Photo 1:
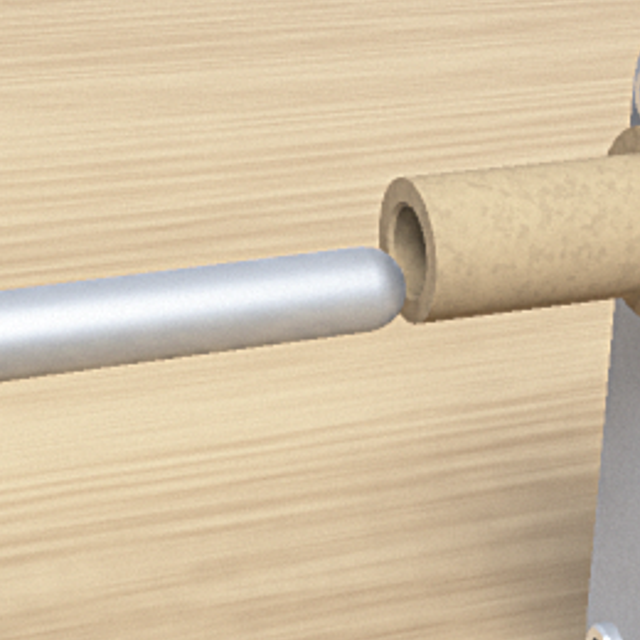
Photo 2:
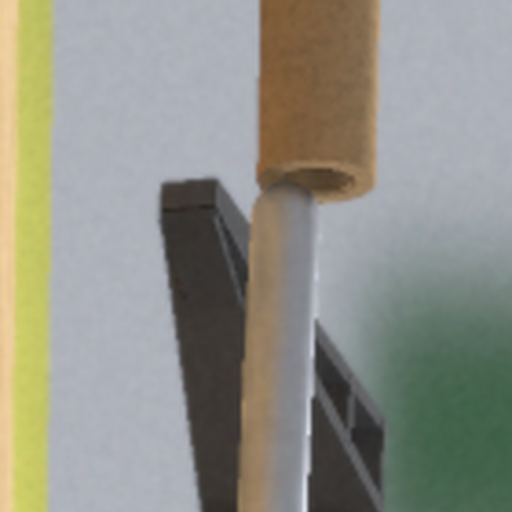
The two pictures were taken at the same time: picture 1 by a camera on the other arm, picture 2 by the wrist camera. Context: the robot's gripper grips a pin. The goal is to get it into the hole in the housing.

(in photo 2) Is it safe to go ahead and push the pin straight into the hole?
Not yet. Move the pin 2.5 mm right. Then push it straight in.
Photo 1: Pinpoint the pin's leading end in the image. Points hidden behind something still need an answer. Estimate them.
[402, 284]
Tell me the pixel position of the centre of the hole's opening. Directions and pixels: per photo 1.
[407, 250]
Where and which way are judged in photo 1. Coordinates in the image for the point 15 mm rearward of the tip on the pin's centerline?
[197, 310]
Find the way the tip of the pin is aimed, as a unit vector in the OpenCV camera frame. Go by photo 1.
[0.94, -0.12, 0.33]
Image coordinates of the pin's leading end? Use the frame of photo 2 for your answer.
[286, 184]
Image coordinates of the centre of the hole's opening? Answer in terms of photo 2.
[316, 182]
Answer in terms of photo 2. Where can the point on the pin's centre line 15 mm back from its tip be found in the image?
[278, 356]
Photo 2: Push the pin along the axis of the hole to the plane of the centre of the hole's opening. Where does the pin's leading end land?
[287, 182]
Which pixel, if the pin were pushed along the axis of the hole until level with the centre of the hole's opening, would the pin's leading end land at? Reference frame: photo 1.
[405, 284]
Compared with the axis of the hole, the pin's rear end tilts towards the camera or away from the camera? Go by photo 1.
Away
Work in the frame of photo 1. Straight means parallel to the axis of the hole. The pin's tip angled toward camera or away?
toward
